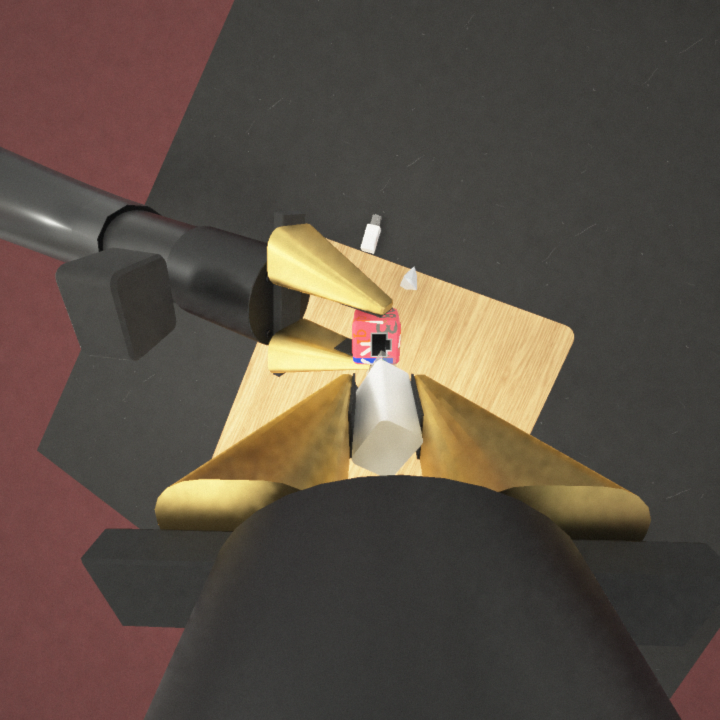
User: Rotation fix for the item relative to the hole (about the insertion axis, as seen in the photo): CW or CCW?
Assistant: CCW
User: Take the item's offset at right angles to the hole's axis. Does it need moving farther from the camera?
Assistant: Yes.
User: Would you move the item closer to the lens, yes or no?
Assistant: No
